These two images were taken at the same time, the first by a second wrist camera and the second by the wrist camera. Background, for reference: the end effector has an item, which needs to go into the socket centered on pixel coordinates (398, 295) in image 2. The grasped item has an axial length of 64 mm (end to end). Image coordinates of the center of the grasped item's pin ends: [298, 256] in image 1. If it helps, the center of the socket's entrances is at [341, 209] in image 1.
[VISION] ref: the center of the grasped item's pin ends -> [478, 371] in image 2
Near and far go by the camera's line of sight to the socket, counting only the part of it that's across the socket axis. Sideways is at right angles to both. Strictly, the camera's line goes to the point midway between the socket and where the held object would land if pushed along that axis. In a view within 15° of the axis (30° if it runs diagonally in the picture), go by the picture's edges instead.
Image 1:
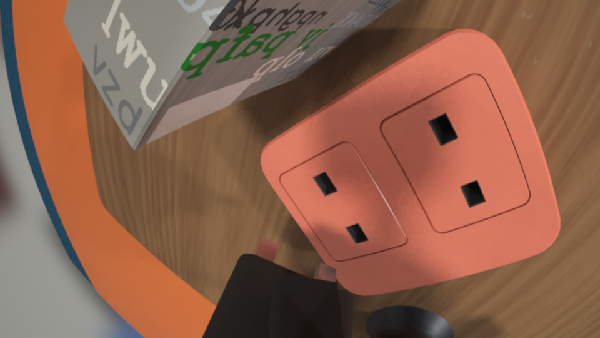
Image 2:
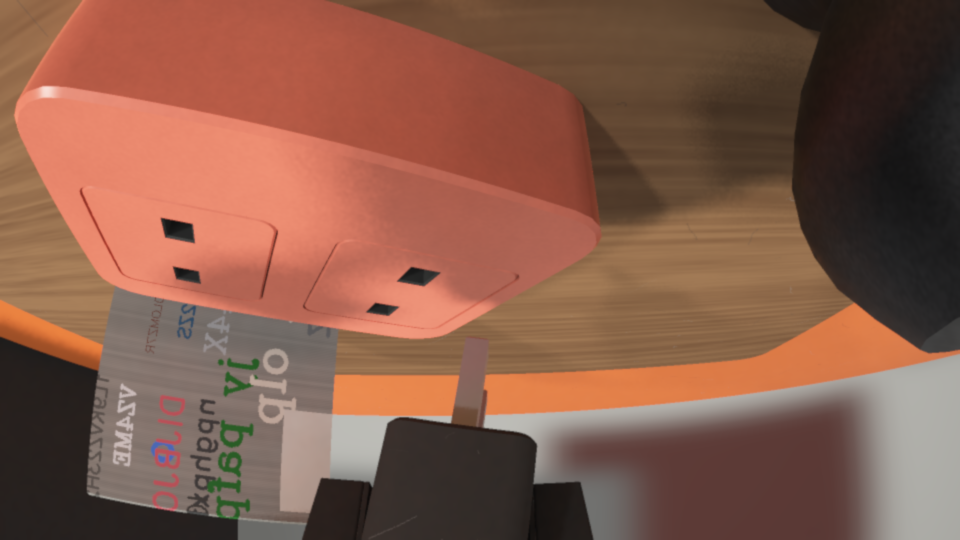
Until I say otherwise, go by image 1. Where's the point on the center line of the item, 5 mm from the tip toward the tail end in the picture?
[295, 266]

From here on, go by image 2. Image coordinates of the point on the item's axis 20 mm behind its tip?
[463, 468]

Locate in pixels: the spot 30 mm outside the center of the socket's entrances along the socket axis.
[392, 444]

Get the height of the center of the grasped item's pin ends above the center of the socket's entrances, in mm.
15.1

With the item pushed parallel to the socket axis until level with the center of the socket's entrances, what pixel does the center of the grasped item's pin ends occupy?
[478, 300]

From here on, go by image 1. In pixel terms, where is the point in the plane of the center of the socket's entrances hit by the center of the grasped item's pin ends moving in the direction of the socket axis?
[315, 231]

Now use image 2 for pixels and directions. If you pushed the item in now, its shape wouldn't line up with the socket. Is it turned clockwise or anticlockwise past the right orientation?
It's turned anticlockwise past it.

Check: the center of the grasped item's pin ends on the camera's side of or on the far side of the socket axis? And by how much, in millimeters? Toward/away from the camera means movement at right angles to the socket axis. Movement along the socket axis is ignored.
1.7 mm to the far side

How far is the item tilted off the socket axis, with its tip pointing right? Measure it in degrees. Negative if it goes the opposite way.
9

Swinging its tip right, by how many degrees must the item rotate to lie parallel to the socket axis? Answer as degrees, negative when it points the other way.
-9

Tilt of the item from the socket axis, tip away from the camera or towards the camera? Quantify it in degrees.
14 degrees away

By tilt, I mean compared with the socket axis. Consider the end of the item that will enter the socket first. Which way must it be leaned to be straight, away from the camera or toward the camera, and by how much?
Toward the camera, 14°

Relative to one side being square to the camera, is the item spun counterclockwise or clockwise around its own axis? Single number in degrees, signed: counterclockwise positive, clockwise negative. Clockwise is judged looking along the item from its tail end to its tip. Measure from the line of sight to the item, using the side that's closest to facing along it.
4
